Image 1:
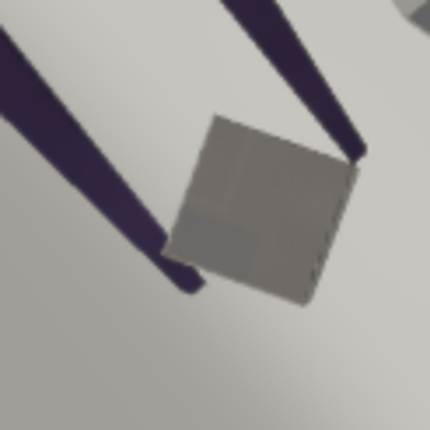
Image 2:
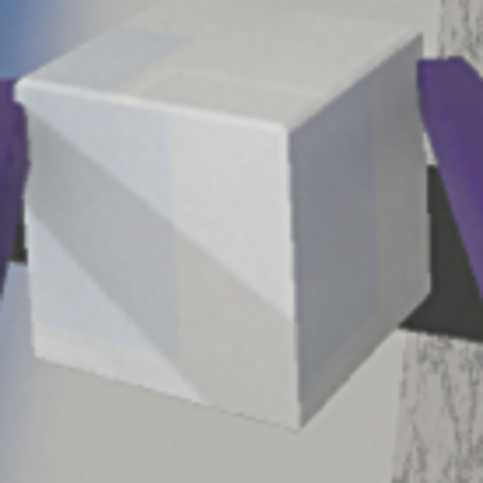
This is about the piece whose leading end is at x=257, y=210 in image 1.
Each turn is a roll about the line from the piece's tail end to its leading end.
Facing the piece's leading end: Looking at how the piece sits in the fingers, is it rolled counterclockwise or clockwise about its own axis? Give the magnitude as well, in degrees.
counterclockwise, 31 deg
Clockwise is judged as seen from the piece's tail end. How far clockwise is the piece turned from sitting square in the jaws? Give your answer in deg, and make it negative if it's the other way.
31
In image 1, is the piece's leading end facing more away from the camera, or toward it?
toward
